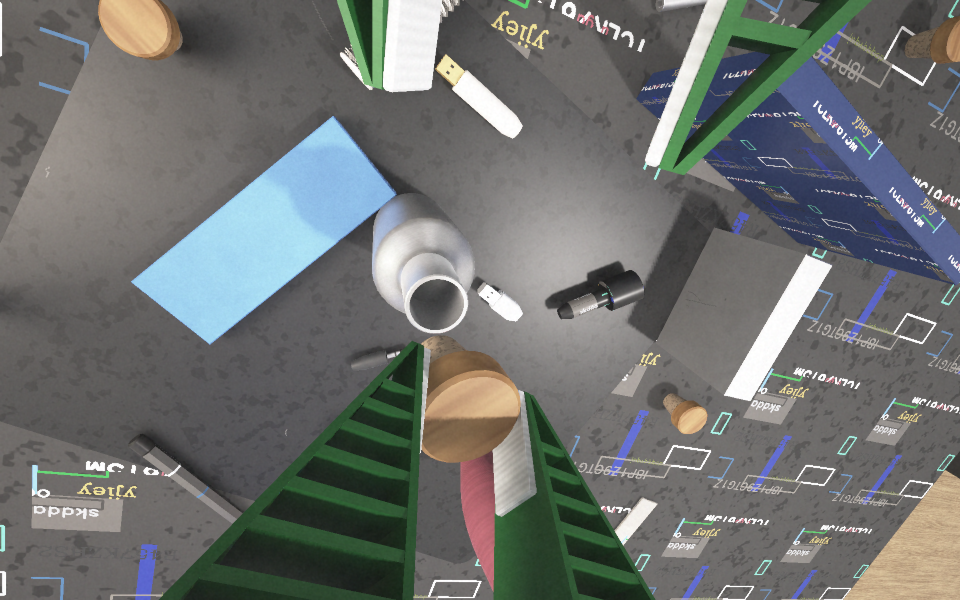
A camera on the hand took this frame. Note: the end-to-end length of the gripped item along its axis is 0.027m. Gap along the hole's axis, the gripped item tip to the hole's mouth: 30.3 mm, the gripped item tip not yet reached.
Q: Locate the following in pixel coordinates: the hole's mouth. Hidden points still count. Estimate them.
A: (437, 305)

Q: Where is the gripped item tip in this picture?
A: (437, 356)

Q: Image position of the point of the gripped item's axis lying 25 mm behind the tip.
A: (468, 415)

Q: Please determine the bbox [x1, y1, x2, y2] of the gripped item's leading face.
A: [413, 335, 460, 377]

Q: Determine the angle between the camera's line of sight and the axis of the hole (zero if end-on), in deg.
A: 23°

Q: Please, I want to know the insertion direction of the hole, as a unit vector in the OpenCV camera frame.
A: [-0.22, -0.36, 0.91]

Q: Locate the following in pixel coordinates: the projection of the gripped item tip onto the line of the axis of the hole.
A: (451, 347)

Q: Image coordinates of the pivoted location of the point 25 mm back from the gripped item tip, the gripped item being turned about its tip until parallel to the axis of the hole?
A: (452, 413)

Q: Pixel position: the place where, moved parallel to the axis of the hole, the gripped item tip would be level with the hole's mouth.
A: (425, 312)

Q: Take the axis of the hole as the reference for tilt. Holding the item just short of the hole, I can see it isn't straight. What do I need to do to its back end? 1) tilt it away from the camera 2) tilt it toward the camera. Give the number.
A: 2

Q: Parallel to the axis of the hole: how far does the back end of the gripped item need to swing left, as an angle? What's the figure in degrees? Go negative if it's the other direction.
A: +7

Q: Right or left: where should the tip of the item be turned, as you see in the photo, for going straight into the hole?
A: right

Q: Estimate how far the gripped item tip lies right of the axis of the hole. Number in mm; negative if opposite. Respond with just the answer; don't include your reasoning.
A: -4.3

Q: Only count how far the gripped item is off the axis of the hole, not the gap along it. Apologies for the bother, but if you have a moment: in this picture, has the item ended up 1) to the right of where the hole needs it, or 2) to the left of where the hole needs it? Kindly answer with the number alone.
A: 2

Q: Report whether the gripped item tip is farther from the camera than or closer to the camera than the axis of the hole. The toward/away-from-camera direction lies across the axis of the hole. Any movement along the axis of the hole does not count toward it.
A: farther

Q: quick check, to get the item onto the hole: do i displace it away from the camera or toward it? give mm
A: toward the camera, 1.5 mm

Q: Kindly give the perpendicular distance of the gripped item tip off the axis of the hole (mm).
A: 4.5 mm
